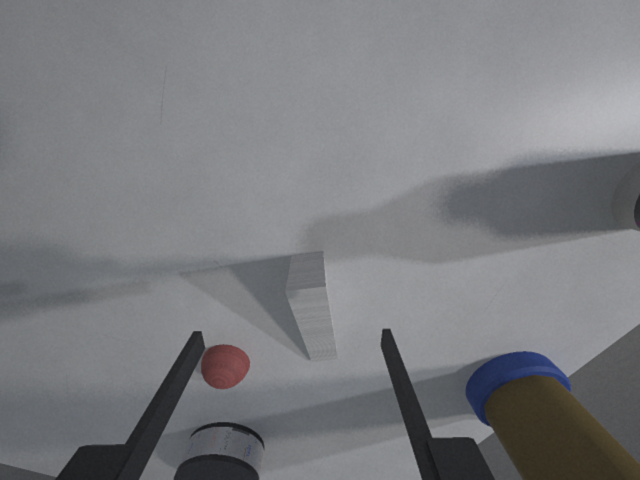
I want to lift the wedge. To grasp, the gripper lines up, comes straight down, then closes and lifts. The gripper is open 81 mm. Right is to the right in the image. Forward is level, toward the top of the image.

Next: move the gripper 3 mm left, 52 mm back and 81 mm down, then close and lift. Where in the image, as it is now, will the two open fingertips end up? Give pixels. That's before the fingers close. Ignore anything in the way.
(250, 313) and (348, 312)

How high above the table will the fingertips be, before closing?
8 mm

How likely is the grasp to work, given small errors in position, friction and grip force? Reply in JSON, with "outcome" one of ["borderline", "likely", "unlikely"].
{"outcome": "likely"}

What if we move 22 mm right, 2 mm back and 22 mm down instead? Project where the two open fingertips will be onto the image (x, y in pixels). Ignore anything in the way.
(262, 310) and (411, 309)

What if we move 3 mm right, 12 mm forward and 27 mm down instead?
(225, 284) and (376, 283)

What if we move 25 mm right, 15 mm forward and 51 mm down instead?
(272, 257) and (402, 257)

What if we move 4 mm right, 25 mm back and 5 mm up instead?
(218, 387) and (387, 385)
